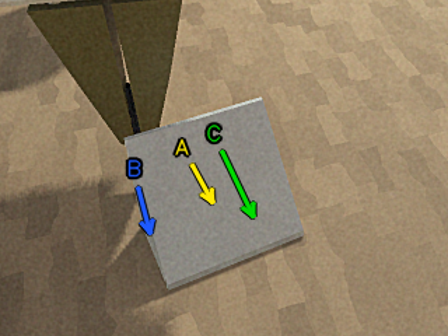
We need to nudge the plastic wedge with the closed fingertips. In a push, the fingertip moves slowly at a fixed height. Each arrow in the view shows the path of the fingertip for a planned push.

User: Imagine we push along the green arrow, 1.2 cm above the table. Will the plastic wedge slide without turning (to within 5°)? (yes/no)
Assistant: no
